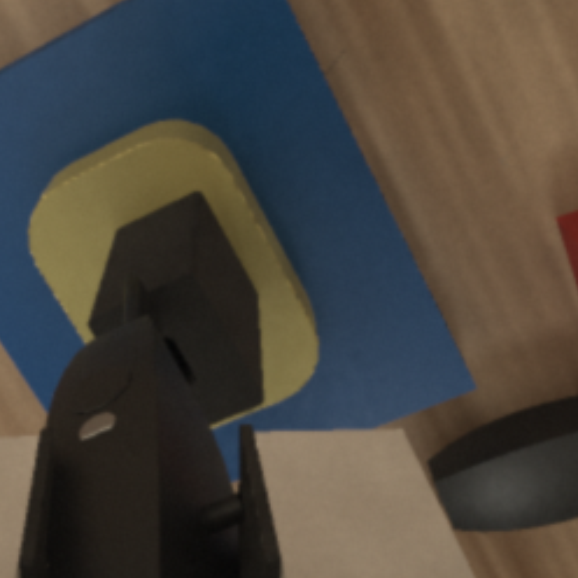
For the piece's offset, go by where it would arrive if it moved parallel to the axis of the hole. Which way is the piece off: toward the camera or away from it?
Toward the camera, 8.3 mm.
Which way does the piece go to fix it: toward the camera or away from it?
Away from the camera, 8.3 mm.
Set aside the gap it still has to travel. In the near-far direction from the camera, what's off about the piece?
It's too near the camera.
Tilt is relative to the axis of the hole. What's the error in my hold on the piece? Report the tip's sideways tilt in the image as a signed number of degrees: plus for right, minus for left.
-5.4°
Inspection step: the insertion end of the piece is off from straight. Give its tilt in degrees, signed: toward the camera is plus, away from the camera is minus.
-2.0°
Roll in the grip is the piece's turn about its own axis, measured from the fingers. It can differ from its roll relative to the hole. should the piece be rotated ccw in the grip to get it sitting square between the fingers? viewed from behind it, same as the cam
no
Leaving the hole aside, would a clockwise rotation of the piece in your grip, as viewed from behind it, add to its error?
No
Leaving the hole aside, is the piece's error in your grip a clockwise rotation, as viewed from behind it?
No
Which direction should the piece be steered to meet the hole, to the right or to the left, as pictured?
It should be steered to the right.
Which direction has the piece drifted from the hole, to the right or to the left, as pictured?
It has drifted to the left.
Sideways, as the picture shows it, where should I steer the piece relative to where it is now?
Further right
